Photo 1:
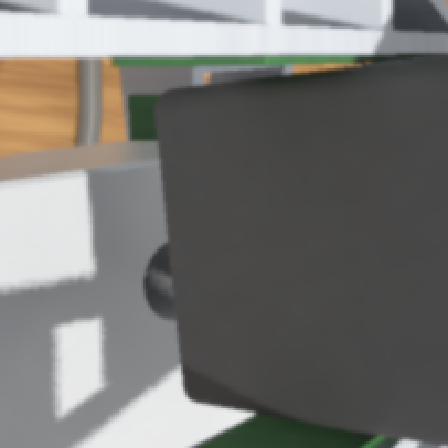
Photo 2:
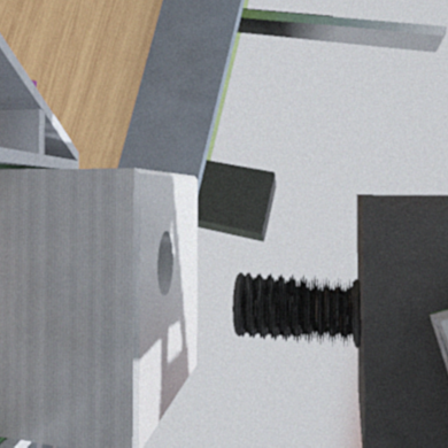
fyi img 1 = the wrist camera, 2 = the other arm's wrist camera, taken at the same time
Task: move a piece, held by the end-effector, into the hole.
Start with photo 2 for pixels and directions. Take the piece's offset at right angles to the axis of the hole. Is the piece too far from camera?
No

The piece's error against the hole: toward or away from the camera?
Toward

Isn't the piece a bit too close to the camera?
Yes

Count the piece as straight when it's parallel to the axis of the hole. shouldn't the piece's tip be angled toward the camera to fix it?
yes

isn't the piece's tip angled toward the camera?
no

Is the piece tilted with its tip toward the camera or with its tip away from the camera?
It's tilted 3° with its tip away from the camera.

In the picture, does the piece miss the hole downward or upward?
It misses downward in the picture.

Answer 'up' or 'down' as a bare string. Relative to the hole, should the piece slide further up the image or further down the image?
up
